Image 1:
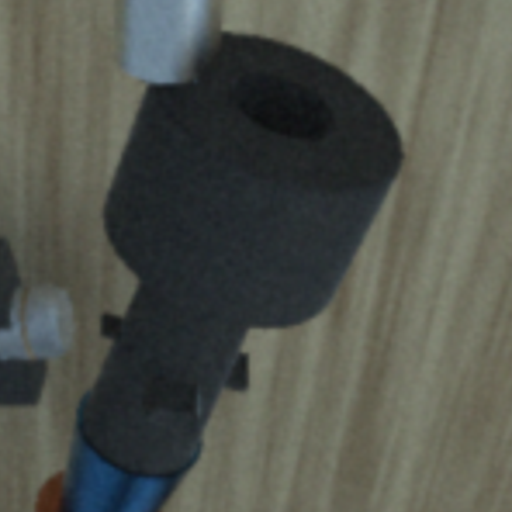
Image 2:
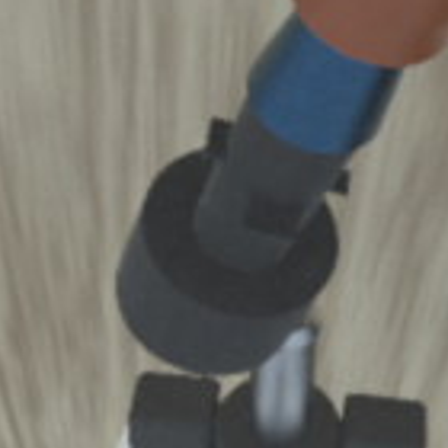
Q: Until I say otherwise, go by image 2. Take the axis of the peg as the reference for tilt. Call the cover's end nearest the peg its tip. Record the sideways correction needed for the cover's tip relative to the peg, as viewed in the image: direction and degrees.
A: Right, 14°
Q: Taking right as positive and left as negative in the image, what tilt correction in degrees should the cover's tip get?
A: 14°
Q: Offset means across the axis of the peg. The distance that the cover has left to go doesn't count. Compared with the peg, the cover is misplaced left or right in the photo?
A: Left
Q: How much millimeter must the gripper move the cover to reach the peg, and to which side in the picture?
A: 7.5 mm to the right
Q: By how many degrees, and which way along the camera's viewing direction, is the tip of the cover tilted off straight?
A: 4° away from the camera
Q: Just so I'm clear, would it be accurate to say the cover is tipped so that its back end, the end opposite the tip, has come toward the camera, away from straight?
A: Yes
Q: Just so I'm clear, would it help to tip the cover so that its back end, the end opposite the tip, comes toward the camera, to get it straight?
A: No
